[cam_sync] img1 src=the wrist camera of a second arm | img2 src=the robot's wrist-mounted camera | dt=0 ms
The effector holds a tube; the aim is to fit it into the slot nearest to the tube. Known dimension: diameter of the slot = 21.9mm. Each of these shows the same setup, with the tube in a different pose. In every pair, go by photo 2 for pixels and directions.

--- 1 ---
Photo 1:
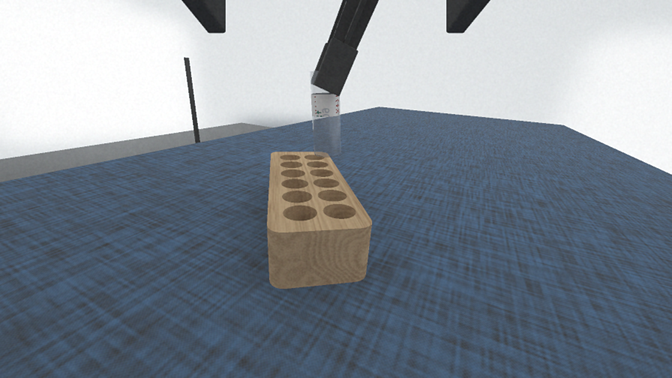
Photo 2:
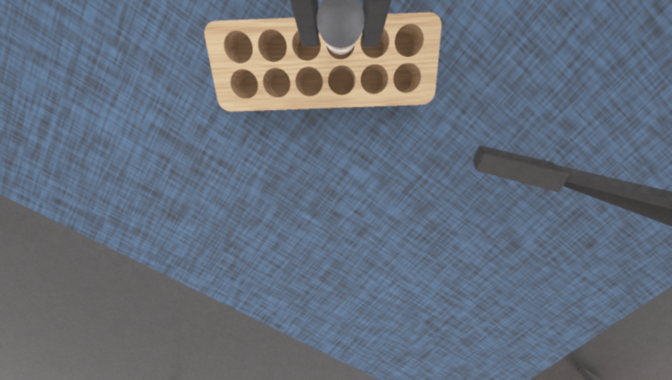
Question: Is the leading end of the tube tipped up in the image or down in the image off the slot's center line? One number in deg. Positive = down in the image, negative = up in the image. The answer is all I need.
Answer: -5

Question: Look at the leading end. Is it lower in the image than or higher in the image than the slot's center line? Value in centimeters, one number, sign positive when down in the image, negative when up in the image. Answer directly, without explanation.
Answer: 0.00

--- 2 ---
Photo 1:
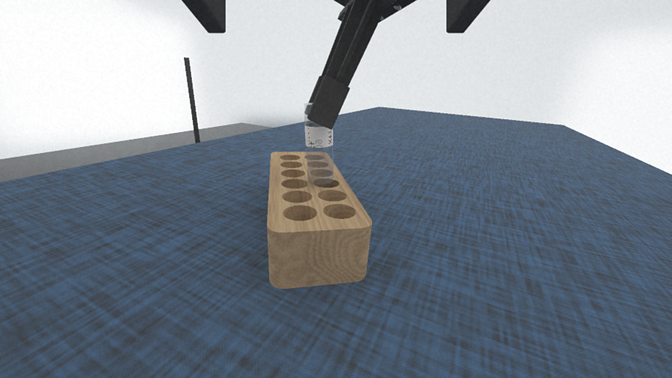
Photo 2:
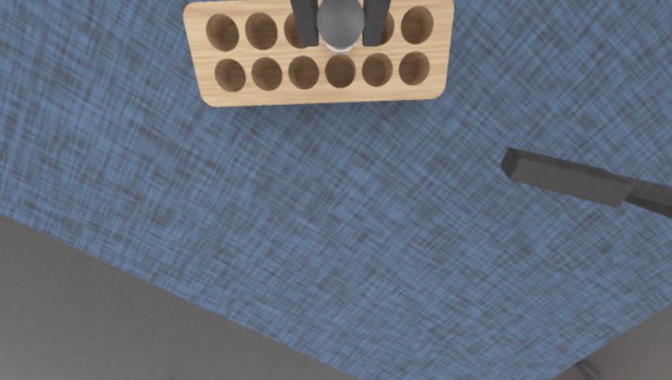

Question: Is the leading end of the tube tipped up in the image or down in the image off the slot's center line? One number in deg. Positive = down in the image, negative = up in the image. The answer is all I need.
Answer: -4

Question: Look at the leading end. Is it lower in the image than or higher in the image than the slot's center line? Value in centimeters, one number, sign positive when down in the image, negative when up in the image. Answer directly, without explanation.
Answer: 0.48

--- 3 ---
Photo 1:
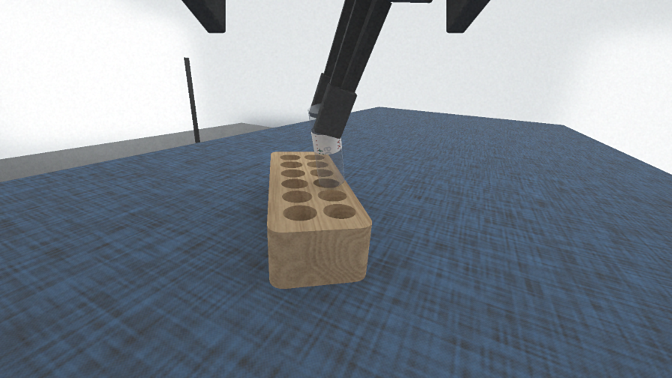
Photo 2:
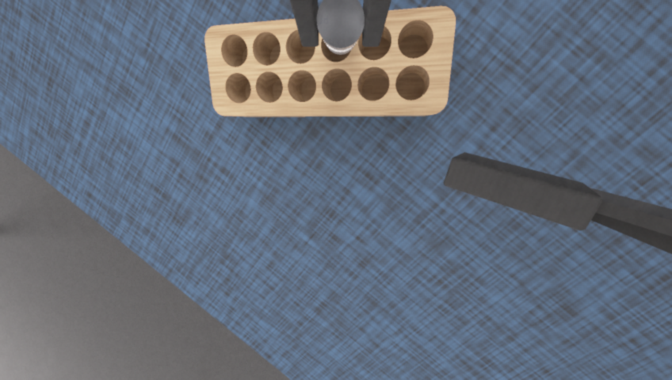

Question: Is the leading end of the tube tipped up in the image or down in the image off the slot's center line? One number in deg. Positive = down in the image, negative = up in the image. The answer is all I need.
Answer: -11

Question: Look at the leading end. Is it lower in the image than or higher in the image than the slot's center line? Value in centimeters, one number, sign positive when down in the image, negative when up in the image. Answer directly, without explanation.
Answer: -0.39

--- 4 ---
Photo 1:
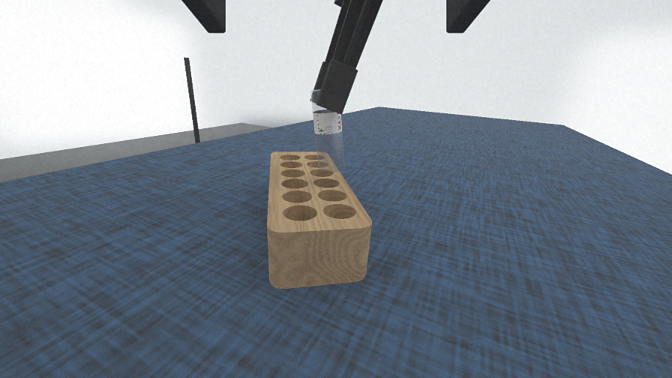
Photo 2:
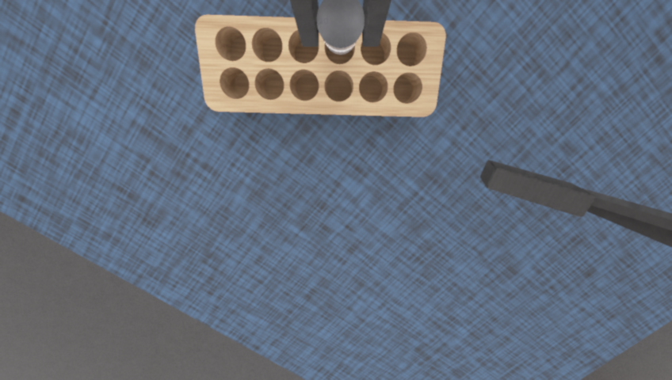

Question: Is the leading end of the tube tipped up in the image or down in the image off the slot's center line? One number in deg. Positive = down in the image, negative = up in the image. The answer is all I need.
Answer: -8

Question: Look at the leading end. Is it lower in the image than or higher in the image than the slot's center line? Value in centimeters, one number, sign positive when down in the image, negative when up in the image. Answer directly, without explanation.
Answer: -0.39
